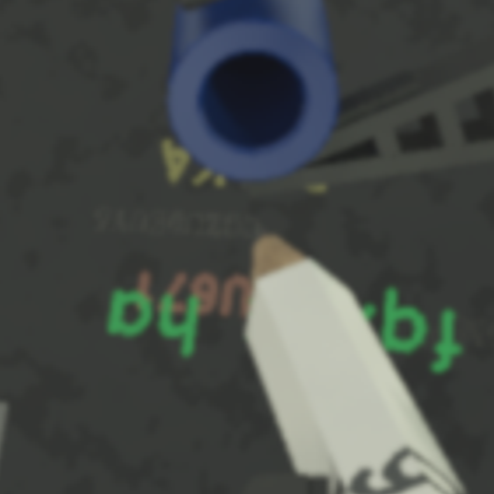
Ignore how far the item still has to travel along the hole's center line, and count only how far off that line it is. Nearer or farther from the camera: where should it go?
nearer
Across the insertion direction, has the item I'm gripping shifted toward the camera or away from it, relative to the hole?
It has shifted away from the camera.
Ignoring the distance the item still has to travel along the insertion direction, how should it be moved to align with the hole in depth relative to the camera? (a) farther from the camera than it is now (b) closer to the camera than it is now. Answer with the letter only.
b
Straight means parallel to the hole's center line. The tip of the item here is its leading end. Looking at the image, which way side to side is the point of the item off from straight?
Left
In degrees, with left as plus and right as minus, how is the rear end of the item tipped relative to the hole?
-8.0°
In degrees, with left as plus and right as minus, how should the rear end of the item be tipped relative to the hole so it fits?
+8.0°
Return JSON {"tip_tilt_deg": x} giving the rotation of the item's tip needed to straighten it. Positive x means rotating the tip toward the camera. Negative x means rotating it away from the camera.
{"tip_tilt_deg": 6.9}
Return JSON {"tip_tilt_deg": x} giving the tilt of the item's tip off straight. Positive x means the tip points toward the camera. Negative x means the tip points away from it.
{"tip_tilt_deg": -6.9}
